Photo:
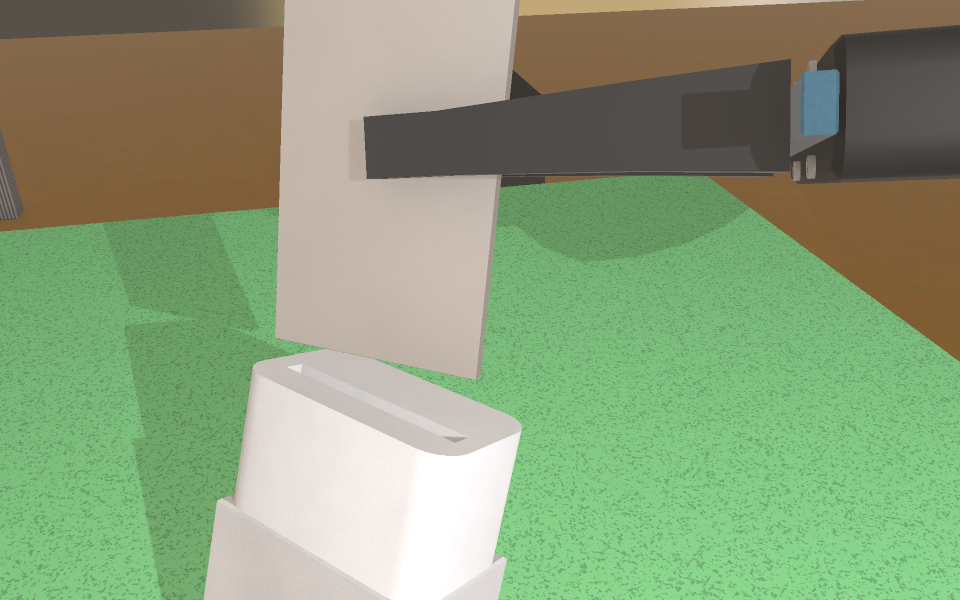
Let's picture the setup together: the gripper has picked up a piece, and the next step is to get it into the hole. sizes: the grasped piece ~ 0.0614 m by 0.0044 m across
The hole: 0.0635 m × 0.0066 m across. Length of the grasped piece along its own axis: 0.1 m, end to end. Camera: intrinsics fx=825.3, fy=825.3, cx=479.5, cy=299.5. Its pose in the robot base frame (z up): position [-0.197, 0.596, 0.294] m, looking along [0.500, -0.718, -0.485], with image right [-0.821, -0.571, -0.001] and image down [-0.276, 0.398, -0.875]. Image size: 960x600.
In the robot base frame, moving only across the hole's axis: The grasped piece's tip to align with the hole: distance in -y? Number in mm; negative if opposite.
1.5
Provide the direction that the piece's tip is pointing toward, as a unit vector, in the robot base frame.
[-0.04, 0.23, -0.97]
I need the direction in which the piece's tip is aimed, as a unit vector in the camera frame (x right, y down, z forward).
[-0.10, 0.95, 0.29]
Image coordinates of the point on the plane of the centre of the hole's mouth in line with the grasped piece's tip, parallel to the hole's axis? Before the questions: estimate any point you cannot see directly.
x=367, y=400
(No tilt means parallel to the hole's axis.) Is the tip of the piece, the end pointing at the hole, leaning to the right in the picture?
Yes
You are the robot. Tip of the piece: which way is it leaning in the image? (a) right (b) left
a
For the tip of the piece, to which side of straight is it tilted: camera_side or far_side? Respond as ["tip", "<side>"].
["tip", "far_side"]
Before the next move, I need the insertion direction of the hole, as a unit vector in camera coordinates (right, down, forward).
[-0.19, 0.96, 0.21]
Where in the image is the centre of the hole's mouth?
x=372, y=400
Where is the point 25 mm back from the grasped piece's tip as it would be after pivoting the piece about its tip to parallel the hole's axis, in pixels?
x=390, y=271
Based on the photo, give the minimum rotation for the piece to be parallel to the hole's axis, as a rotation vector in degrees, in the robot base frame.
[6, -2, -1]
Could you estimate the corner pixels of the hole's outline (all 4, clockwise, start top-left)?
x=286, y=367, x=302, y=363, x=468, y=437, x=455, y=442
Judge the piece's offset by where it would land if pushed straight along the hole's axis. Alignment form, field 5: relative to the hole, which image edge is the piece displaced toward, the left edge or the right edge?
Left edge
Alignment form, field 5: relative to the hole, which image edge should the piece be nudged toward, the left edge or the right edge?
Right edge
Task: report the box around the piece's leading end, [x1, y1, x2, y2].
[275, 334, 480, 380]
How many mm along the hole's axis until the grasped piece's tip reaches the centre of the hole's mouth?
13.4 mm
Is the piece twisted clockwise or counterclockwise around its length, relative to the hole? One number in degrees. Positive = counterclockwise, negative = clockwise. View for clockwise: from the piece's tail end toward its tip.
16
